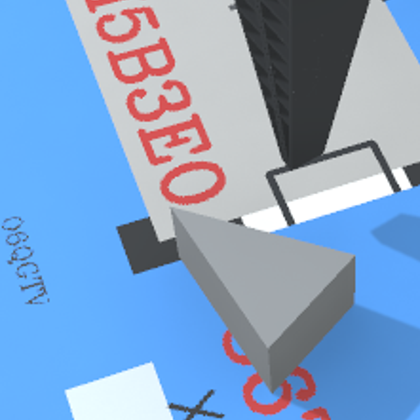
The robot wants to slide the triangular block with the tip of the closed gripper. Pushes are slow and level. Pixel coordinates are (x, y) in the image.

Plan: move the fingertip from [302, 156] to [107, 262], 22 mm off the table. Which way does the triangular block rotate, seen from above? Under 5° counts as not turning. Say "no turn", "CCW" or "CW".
CCW
